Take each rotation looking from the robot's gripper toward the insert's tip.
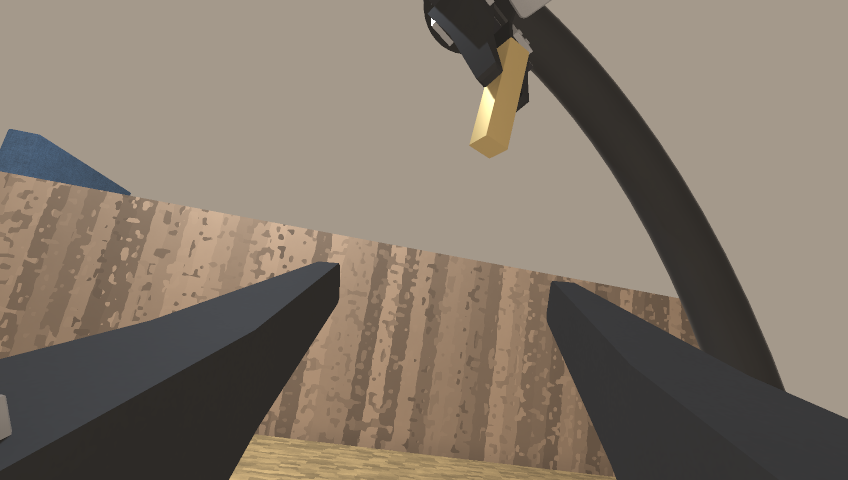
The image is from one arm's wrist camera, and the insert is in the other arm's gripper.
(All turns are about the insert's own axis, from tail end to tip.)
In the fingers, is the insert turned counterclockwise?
No
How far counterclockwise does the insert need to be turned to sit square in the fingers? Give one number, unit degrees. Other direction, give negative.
7
